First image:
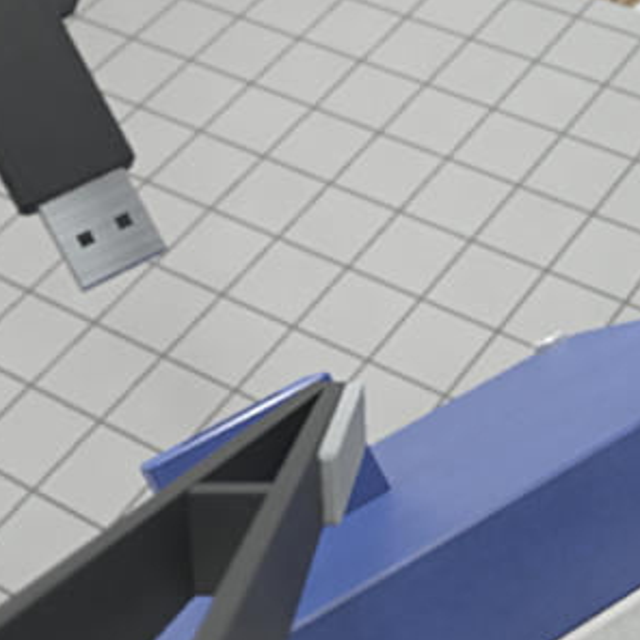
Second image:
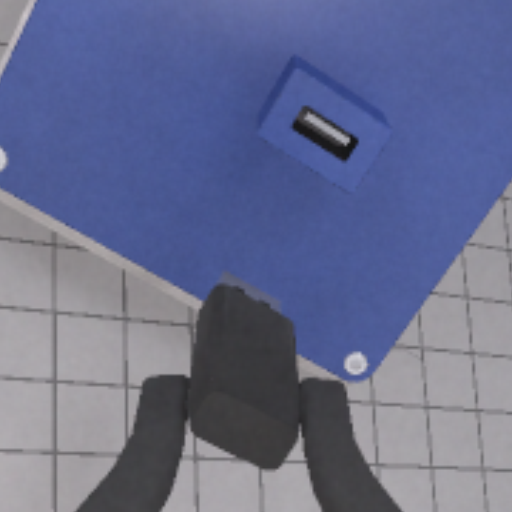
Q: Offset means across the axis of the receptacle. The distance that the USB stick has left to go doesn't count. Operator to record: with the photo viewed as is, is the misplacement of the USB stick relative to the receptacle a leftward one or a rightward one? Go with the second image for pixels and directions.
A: Leftward
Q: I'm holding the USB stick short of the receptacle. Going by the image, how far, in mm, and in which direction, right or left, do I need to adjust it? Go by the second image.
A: 17.4 mm, right
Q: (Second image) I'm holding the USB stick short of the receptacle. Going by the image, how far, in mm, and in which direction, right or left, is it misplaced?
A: 17.4 mm, left
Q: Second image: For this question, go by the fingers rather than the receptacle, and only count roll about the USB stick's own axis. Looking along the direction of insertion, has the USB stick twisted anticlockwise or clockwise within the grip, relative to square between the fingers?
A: clockwise
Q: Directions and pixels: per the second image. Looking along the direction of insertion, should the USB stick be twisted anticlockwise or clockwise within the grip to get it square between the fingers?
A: anticlockwise
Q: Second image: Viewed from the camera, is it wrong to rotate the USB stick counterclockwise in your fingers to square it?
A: No
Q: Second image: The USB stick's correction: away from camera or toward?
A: Toward the camera.
